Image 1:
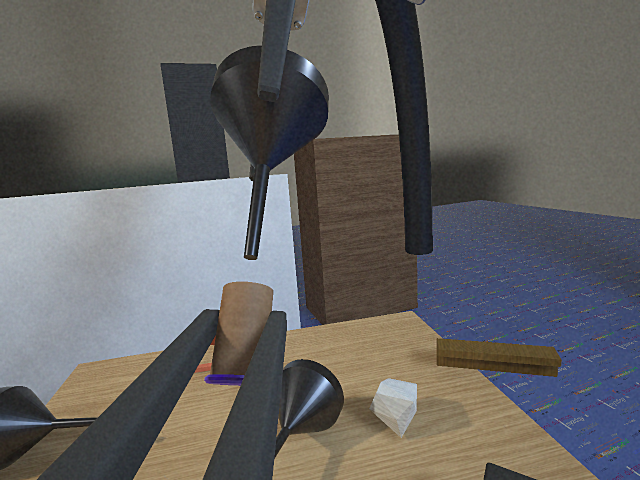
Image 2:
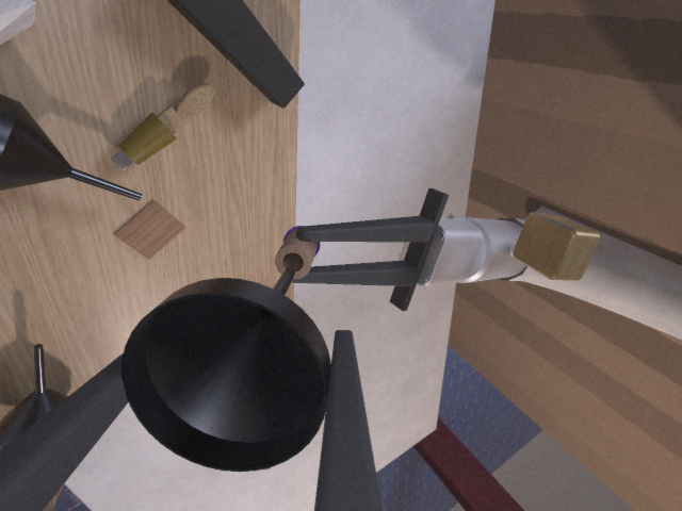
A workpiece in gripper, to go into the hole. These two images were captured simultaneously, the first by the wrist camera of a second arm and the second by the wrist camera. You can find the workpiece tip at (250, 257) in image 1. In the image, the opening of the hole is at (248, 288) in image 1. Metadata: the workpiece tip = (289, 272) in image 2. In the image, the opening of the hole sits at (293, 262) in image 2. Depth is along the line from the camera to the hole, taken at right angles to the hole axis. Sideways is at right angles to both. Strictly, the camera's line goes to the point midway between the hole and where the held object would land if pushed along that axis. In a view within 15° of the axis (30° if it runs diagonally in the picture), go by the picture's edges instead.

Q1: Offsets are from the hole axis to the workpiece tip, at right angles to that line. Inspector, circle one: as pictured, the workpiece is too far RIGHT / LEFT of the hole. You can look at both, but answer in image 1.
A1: Left
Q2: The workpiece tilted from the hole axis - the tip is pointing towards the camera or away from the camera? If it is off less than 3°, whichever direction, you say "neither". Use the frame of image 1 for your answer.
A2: neither
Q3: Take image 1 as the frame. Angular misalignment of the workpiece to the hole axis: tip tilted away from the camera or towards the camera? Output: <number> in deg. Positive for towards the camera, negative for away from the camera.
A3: 2
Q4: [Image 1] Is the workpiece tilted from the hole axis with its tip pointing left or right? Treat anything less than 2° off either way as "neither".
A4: neither
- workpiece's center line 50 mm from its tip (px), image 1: (264, 153)
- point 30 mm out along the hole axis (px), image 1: (257, 216)
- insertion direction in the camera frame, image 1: [-0.03, 0.91, -0.42]
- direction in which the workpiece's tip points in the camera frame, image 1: [-0.03, 0.89, -0.46]
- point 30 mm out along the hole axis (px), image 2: (281, 287)
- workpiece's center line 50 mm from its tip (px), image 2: (260, 324)
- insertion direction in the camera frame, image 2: [0.03, -0.31, 0.95]
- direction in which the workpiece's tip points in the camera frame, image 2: [0.07, -0.30, 0.95]
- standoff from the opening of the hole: 12 mm
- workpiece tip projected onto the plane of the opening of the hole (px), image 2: (293, 264)
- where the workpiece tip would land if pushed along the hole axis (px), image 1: (246, 288)
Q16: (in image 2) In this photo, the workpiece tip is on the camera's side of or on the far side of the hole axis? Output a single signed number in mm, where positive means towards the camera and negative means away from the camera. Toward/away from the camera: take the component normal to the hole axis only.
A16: -1
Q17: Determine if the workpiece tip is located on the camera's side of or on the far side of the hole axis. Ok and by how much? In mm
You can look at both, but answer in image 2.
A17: far side, 1 mm
